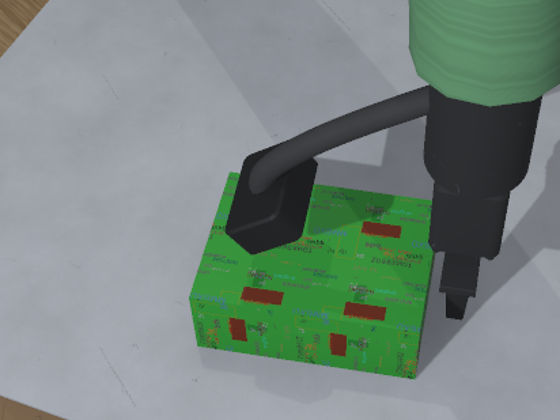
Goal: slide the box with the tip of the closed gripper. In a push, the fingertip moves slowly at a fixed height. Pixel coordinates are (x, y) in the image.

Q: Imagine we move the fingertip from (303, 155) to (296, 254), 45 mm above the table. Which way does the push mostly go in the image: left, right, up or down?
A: down

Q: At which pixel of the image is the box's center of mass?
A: (320, 273)

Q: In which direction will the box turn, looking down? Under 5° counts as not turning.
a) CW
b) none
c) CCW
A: c
